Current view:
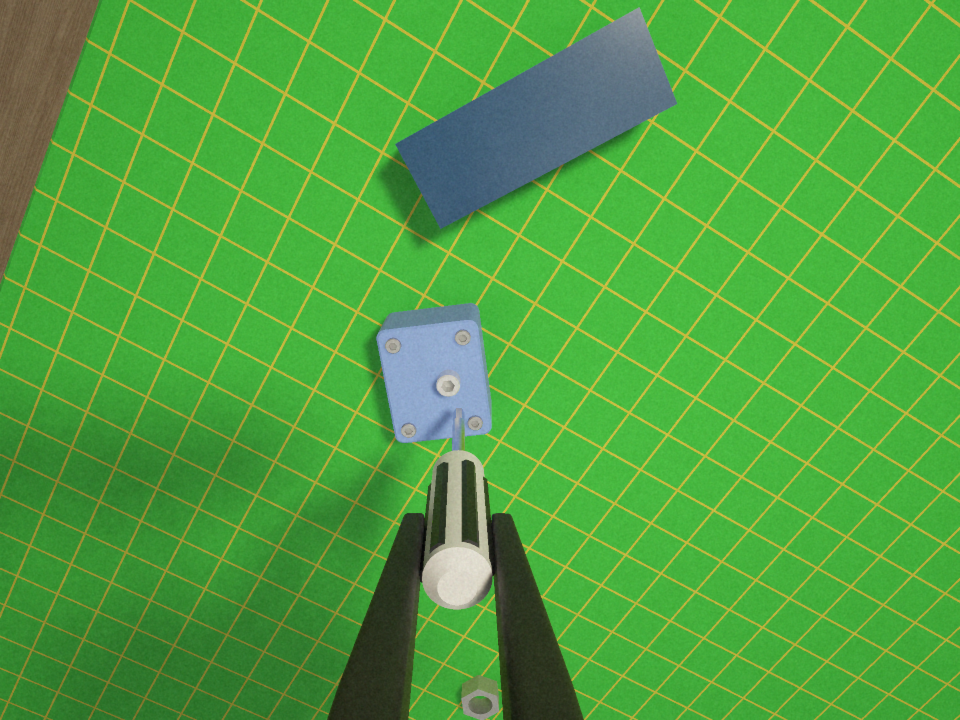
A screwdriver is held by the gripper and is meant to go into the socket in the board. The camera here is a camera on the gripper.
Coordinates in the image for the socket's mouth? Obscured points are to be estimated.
(448, 386)

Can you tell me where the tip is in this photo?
(458, 412)

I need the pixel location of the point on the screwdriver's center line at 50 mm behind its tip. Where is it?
(458, 476)

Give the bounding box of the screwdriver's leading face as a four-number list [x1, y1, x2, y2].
[453, 407, 464, 417]

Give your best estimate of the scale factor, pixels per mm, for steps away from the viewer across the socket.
2.7

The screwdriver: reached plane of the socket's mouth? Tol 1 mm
no

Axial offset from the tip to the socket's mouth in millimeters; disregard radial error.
6.4 mm

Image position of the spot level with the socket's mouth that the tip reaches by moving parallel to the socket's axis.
(459, 404)

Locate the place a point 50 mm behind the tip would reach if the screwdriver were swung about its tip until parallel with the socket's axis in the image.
(450, 492)

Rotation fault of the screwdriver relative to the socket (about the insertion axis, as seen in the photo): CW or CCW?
CW

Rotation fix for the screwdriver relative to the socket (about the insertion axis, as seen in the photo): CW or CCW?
CCW

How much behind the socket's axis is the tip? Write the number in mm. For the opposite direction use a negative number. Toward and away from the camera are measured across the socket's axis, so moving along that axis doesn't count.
6.1

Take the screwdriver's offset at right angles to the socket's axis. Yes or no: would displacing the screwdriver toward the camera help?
Yes

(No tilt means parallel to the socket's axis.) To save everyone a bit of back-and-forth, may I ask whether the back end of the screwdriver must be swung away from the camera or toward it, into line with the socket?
Away

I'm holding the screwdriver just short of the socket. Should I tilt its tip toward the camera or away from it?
Toward the camera.

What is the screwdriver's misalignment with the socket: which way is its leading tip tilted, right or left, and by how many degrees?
Left, 1.7 degrees

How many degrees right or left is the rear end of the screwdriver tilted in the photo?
1.7° right.

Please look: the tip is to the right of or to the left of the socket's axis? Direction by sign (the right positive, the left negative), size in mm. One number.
4.7

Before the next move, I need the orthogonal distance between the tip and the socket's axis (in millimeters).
7.7 mm
